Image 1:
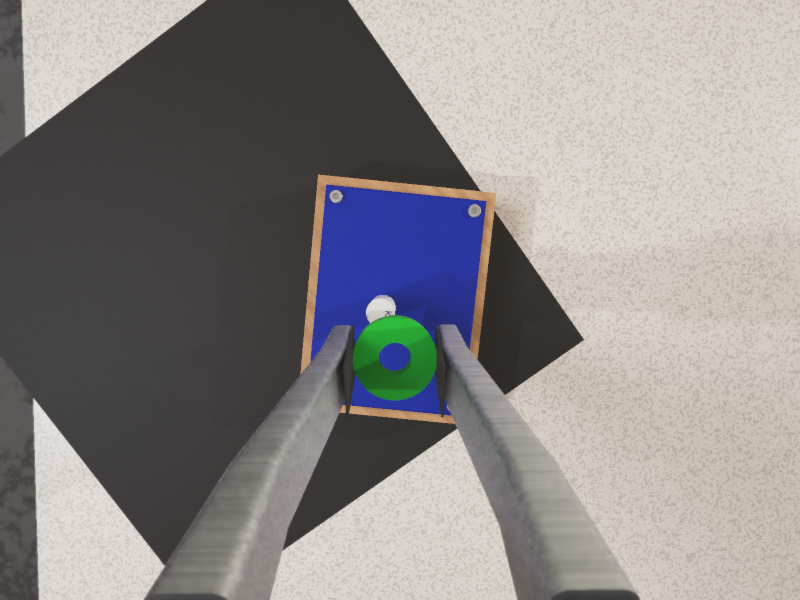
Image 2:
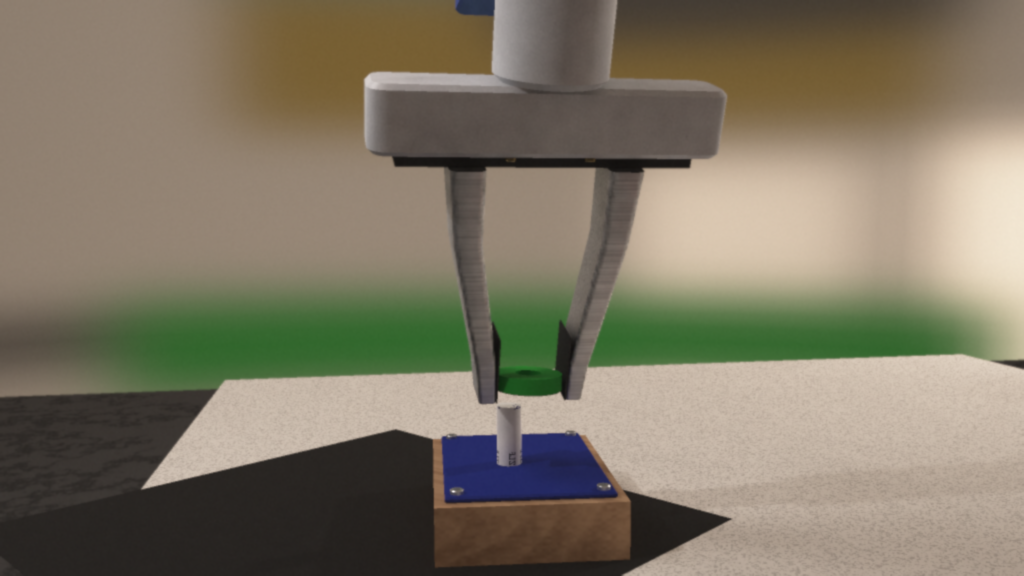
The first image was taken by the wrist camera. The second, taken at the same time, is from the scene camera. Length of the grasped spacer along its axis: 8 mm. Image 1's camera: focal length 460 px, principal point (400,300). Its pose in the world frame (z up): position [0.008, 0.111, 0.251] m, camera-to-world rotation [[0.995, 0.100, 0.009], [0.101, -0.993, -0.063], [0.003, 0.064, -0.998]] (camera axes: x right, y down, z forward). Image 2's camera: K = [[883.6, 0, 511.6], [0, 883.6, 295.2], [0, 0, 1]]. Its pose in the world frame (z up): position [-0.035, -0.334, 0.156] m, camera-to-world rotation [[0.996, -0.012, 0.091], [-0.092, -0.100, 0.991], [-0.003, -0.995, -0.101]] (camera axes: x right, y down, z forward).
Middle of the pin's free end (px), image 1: (380,312)
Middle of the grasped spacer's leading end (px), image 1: (394,355)
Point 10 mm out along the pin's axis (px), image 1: (379,315)
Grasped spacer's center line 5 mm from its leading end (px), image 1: (394,357)
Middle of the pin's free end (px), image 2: (508,404)
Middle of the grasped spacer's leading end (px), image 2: (527,388)
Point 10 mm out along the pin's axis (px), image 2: (508,385)
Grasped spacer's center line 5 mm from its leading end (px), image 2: (527,378)
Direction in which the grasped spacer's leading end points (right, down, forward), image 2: [-0.04, 0.99, 0.11]
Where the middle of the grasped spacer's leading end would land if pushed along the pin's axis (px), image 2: (527,411)
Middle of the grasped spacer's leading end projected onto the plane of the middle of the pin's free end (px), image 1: (394,350)
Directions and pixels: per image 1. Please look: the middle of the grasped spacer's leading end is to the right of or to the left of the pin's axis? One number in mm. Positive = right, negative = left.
+6.0
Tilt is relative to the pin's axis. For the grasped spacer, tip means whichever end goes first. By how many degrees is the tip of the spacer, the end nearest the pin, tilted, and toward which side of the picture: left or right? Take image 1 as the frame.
2.1° to the left
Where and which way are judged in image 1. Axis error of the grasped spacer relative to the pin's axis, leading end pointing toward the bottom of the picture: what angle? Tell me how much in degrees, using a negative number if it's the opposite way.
-1.1
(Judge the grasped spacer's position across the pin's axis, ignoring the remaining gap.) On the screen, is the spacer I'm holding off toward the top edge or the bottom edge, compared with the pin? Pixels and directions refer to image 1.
bottom
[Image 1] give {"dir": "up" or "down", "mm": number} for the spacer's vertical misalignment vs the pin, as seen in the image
{"dir": "down", "mm": 15.9}
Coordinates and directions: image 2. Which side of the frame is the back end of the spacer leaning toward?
Right
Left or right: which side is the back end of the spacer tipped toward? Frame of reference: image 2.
Right
